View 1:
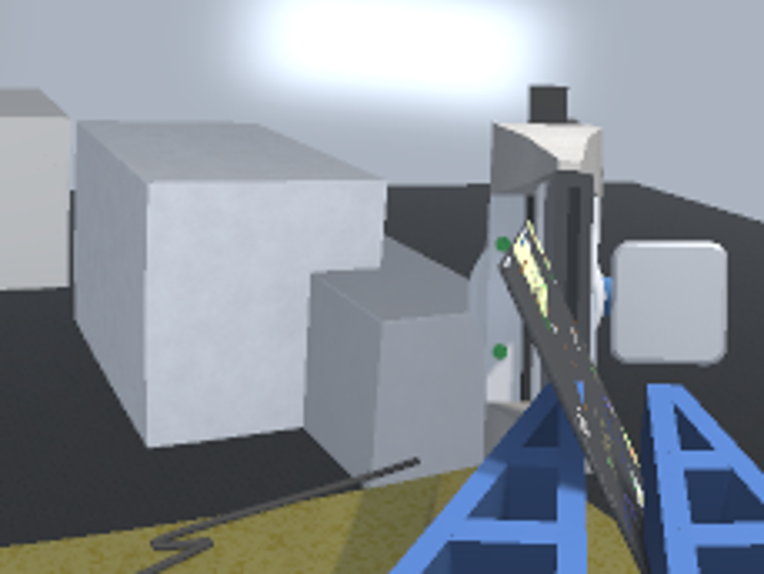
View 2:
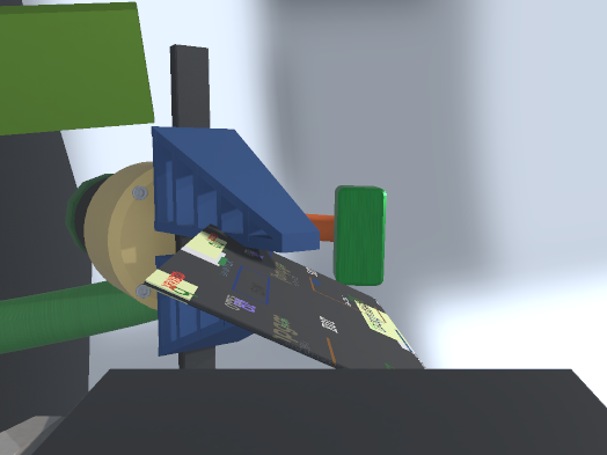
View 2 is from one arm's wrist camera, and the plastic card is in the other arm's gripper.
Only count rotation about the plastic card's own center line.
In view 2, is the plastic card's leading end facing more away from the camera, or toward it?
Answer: toward
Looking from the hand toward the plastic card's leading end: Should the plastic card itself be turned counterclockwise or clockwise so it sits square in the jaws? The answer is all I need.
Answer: clockwise
